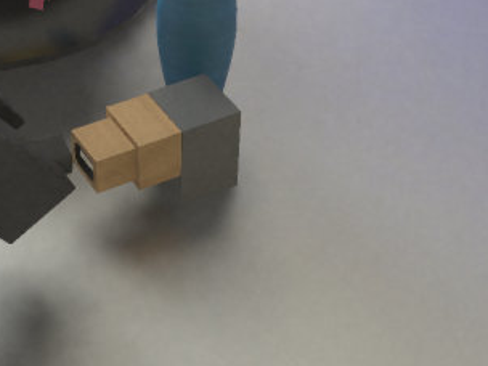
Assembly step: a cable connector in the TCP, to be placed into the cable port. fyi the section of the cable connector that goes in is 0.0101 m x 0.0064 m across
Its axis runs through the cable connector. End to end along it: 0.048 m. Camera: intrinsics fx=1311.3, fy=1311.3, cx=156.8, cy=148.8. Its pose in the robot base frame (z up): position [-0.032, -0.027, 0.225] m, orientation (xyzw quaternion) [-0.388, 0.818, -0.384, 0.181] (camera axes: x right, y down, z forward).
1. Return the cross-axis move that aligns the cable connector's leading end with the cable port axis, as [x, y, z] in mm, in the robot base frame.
[0.1, 0.0, -5.0]
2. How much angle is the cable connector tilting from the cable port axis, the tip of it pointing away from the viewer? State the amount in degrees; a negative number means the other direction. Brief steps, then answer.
Tip at (66, 153)
10 mm back along its center line: (28, 161)
If it were straight, that would be at (30, 165)
The difference has a component of 0.4 px away from the viewer
At about 1.12 px/mm, that's 0.4 / 1.12 = 0.4 mm
Its rear end leans asin(0.4 / 10) = 2° that way, so its tip points toward the viewer
Answer: -2
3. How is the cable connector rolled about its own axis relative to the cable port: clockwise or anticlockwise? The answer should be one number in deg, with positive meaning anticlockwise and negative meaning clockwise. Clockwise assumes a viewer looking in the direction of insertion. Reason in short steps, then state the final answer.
Across its tip, its midline runs from (59, 138) to (73, 167)
Matched to the cable port, that would run from (59, 141) to (73, 164)
So it's rolled about 11° clockwise
Answer: -11
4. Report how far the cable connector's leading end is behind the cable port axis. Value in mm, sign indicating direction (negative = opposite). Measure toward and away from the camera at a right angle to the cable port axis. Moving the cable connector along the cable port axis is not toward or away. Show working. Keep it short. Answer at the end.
Tip at (66, 153), cable port at (84, 161)
Gap along the axis ≈ 4.9 mm
Pushed straight in, it lands at (83, 147)
Its miss has a component of 4.3 px toward the viewer
Scale that way ≈ 1.24 px/mm
Offset = 4.3 / 1.24 = 3.5 mm
Answer: -3.5
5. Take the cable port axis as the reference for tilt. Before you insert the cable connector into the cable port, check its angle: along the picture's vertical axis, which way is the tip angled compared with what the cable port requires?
Down
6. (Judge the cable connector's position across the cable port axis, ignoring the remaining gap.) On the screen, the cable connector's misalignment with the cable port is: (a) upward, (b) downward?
(a) upward
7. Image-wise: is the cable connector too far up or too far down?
Too far up
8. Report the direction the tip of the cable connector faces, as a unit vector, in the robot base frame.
[-0.27, -0.96, -0.04]
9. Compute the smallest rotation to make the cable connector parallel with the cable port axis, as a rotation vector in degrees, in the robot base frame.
[-2, 0, 5]
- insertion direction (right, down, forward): [0.88, -0.30, 0.37]
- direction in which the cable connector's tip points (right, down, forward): [0.92, -0.22, 0.34]
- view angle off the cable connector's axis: 74 degrees
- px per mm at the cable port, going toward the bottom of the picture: 3.9
